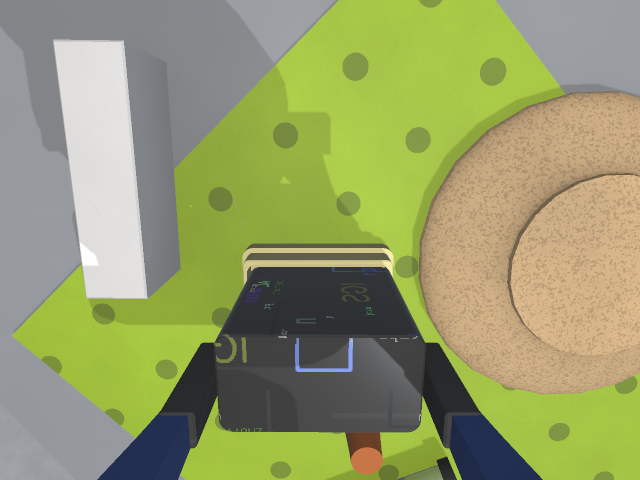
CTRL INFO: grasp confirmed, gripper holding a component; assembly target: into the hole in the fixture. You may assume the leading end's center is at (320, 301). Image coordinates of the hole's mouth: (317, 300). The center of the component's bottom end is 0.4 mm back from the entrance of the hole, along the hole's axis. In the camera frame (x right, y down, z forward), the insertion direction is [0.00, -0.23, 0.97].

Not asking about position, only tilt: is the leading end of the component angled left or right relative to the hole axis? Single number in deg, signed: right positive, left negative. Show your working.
Leading end at (320, 301)
50 mm back along its center line: (319, 374)
If it were straight, that would be at (320, 372)
The difference has a component of 0.6 px left
At about 3.74 px/mm, that's 0.6 / 3.74 = 0.2 mm
Its tail end leans asin(0.2 / 50) = 0° that way
Final answer: 0
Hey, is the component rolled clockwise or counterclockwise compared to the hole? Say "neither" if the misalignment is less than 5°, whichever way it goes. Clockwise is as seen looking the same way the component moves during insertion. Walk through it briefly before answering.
Across its leading end, its midline runs from (253, 301) to (387, 301)
Matched to the hole, that would run from (253, 301) to (387, 301)
So it's rolled about 0°
Final answer: neither
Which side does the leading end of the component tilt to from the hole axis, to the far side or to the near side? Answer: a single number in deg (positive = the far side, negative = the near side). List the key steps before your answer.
Leading end at (320, 301)
50 mm back along its center line: (319, 374)
If it were straight, that would be at (320, 372)
The difference has a component of 1.9 px to the far side
At about 3.34 px/mm, that's 1.9 / 3.34 = 0.6 mm
Its tail end leans asin(0.6 / 50) = 1° that way, so its leading end points to the near side
Final answer: -1
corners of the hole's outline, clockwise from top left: (246, 264), (389, 264), (386, 335), (249, 335)
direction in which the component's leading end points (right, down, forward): [0.01, -0.25, 0.97]
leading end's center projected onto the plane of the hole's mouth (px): (320, 301)
